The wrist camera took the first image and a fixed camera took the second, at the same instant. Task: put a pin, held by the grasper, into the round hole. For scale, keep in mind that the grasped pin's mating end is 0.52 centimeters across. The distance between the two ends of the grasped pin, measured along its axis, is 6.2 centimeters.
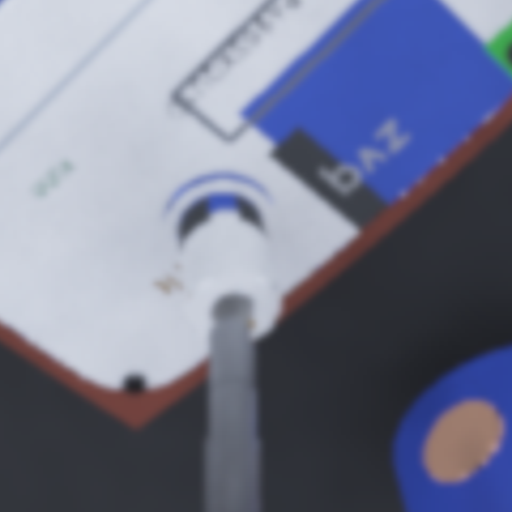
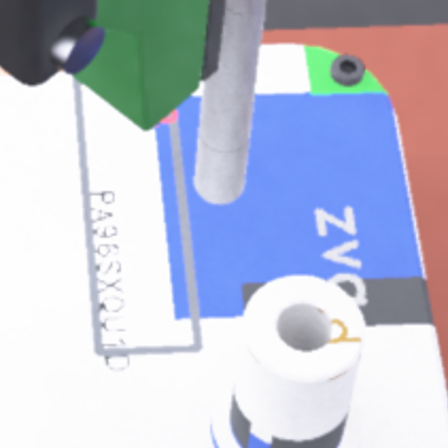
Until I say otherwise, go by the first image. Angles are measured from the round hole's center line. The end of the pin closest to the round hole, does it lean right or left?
It leans right.
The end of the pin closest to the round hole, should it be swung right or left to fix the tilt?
It should be swung left.
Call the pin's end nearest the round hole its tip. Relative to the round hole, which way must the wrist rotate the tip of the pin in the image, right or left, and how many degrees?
Left, 4 degrees
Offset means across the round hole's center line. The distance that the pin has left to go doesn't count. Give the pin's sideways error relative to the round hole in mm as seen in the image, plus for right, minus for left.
-0.7 mm
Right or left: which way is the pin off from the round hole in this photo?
It's off to the left.
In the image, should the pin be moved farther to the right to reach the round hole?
Yes
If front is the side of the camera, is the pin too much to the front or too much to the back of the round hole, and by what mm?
Too much to the front, 11.8 mm.
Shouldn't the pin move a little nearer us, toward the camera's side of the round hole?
No
